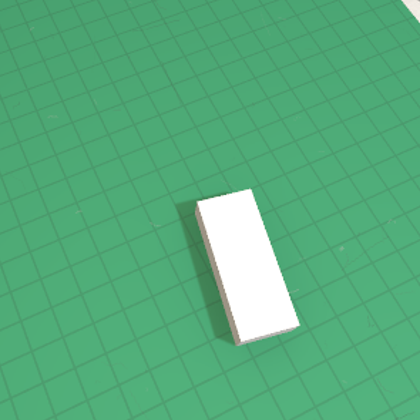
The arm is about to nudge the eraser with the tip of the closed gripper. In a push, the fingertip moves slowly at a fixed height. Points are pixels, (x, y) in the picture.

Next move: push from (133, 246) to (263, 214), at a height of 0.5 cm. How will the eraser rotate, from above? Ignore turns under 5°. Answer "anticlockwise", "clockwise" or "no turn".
clockwise
